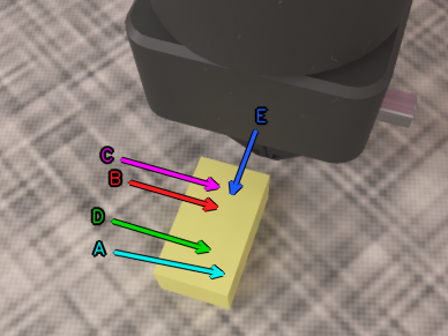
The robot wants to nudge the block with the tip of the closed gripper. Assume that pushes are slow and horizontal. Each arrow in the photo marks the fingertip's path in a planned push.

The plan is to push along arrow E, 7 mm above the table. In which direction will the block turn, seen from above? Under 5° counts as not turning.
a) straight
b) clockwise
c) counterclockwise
a
